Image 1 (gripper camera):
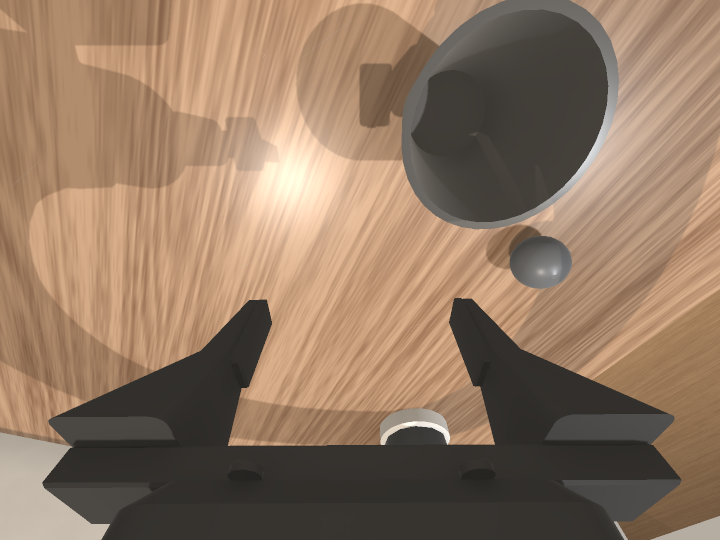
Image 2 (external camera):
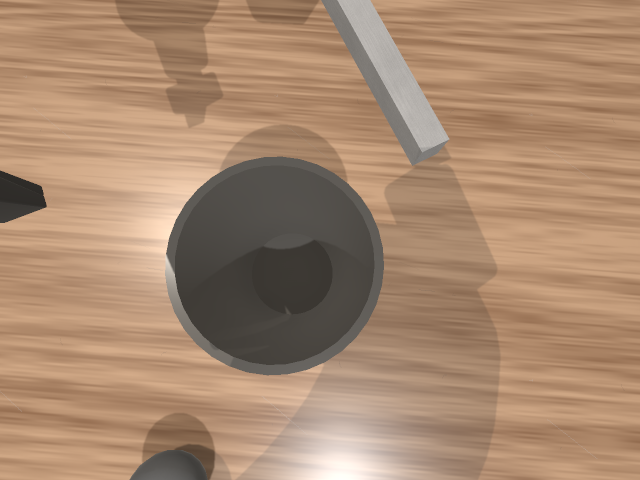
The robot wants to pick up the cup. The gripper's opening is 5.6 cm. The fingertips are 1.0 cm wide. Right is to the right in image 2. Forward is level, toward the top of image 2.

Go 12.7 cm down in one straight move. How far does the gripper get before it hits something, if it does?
About 7.9 cm
